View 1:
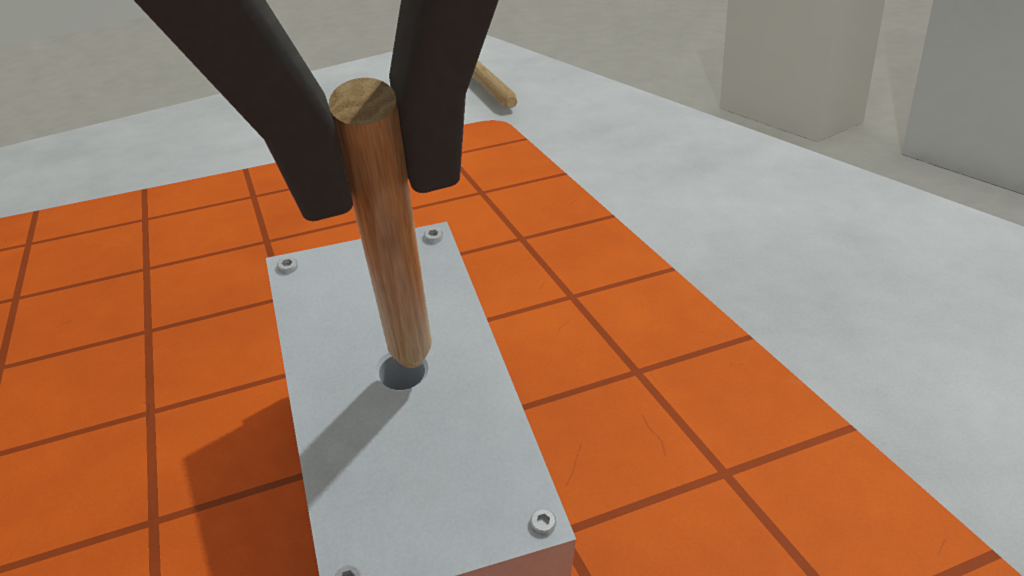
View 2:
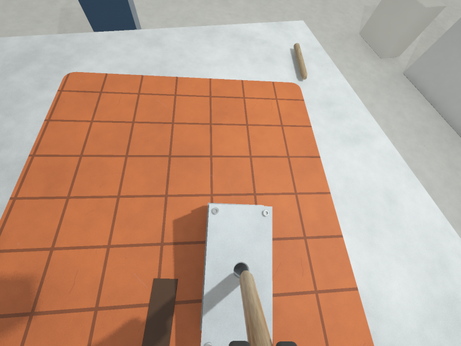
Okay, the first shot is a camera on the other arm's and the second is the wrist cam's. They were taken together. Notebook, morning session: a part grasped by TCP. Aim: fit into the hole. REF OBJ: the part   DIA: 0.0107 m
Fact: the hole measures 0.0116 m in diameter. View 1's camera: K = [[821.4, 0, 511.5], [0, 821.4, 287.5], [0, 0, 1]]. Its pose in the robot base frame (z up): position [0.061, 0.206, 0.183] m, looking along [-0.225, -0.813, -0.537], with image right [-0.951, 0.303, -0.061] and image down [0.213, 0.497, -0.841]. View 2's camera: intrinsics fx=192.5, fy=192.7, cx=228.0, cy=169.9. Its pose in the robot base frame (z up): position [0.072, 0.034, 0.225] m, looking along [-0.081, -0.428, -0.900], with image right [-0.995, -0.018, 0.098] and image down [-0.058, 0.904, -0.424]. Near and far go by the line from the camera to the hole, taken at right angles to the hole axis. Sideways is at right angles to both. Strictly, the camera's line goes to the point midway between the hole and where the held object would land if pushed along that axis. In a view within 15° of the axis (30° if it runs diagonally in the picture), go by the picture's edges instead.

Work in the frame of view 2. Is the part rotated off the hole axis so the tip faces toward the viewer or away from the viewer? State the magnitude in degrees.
7 degrees toward
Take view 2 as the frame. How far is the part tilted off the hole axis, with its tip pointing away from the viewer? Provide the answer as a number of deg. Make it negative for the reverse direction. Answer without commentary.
-7
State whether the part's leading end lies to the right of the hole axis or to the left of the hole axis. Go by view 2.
Right
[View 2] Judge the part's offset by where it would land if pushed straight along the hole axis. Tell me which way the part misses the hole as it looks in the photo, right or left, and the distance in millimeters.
Right, 2 millimeters
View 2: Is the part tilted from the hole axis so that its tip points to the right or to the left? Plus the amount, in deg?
8 degrees right
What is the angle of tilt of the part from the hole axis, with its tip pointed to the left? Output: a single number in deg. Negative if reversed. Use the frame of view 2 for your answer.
-8
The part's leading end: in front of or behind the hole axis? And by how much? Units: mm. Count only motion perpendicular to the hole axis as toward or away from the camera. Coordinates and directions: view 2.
2 mm behind
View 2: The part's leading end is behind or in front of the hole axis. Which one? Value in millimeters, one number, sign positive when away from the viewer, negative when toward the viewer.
2
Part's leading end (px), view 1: (411, 355)
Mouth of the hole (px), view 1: (401, 369)
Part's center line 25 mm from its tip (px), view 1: (401, 301)
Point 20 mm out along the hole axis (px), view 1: (394, 315)
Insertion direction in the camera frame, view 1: [-0.01, 0.70, 0.72]
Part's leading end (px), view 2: (245, 274)
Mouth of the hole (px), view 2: (240, 271)
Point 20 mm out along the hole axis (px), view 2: (245, 280)
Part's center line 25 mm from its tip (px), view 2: (250, 295)
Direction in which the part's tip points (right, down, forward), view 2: [-0.02, 0.02, 1.00]
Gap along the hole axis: 6 mm
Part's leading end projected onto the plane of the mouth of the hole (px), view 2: (244, 272)
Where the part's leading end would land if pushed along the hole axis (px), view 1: (413, 369)
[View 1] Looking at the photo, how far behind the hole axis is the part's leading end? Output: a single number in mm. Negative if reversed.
-1
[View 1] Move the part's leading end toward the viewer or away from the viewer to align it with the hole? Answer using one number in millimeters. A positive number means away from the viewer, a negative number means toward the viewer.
1
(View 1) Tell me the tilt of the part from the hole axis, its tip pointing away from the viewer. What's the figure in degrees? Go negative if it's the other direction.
11
